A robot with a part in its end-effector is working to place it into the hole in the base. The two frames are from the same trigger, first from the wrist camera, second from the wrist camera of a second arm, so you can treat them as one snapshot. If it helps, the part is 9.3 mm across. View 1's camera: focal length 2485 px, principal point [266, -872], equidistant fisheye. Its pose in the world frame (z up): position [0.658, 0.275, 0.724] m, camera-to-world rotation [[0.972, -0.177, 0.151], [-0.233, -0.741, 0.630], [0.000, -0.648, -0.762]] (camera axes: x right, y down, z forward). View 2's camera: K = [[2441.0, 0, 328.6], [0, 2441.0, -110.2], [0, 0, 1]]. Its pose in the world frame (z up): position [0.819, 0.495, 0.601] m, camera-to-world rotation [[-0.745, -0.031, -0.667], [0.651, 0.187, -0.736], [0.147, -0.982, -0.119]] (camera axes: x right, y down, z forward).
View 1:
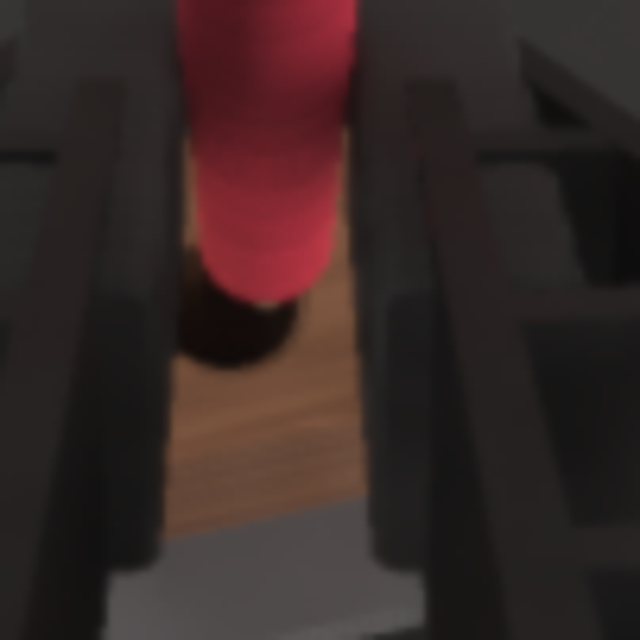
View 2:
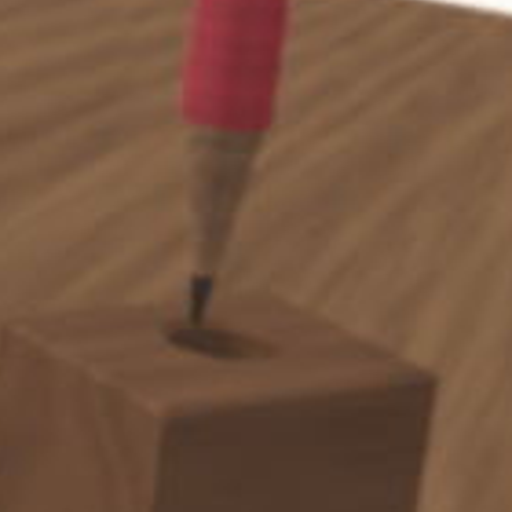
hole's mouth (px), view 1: [226, 300]
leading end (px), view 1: [266, 303]
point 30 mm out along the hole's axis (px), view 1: [219, 202]
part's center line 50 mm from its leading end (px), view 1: [266, 121]
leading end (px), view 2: [195, 324]
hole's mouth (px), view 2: [224, 338]
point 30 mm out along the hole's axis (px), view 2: [268, 41]
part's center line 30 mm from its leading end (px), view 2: [239, 25]
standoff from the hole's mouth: 1.3 mm
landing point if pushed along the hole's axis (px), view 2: [193, 336]
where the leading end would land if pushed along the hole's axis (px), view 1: [266, 307]
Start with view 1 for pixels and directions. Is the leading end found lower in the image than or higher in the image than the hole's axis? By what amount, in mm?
lower, 0.6 mm
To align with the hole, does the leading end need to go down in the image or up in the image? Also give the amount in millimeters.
up, 0.6 mm
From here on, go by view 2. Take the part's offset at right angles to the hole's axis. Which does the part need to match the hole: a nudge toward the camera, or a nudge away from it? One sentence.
It needs a nudge away from the camera.
